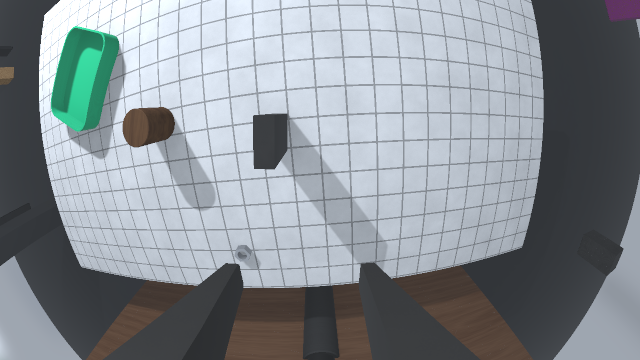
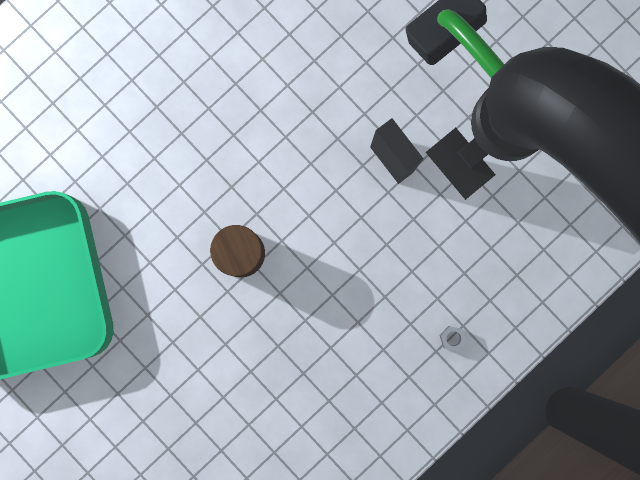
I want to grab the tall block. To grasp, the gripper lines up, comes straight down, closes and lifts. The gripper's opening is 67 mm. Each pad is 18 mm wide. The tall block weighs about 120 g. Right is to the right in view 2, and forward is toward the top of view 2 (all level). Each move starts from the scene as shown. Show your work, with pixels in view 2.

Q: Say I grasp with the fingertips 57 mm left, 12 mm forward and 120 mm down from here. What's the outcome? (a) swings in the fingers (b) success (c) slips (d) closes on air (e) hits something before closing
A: Open fingertips: (385, 171) and (436, 130)
Their height above the table: 122 mm
Way in: clear.
Between the pads: nothing. They close 5 mm short of it.
Answer: d

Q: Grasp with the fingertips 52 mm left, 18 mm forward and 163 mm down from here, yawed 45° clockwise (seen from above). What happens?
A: Open fingertips: (380, 148) and (443, 154)
Their height above the table: 79 mm
Way in: a finger hits the tall block at (383, 136).
Answer: A finger hits the tall block on the way in.

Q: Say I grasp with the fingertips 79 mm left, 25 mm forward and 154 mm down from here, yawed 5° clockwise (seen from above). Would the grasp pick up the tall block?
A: Open fingertips: (360, 161) and (412, 125)
Their height above the table: 88 mm
Way in: clear.
The fingers overlap it by 29 mm from their tips.
Width at the pads: 23 mm
Once gripped, the pads press on it head-on.
Weight: about 120 g
Center of mass: (395, 152), 11 mm horizontally from the middle of where it's gripped
The pads can hold that.
Answer: Yes.

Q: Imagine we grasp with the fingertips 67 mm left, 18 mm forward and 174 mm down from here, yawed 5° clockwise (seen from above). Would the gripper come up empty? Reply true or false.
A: Open fingertips: (371, 169) and (422, 134)
Their height above the table: 68 mm
Way in: clear.
The fingers overlap it by 49 mm from their tips.
Width at the pads: 22 mm
Once gripped, the pads press on it head-on.
Weight: about 120 g
Center of mass: (395, 152), 1 mm horizontally from the middle of where it's gripped
The pads can hold that.
Answer: false

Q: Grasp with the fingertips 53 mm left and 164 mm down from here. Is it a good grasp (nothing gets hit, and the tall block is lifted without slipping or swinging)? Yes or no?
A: Open fingertips: (387, 187) and (435, 147)
Their height above the table: 79 mm
Way in: clear.
The fingers overlap it by 39 mm from their tips.
Width at the pads: 21 mm
Once gripped, the pads press on it head-on.
Weight: about 120 g
Center of mass: (395, 152), 24 mm horizontally from the middle of where it's gripped
The pads can hold that.
Answer: Yes

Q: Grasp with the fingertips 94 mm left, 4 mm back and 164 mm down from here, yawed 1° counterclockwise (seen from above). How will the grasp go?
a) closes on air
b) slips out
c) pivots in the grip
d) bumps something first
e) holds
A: Open fingertips: (347, 191) and (395, 151)
Their height above the table: 78 mm
Way in: a finger hits the tall block at (394, 140).
Answer: d
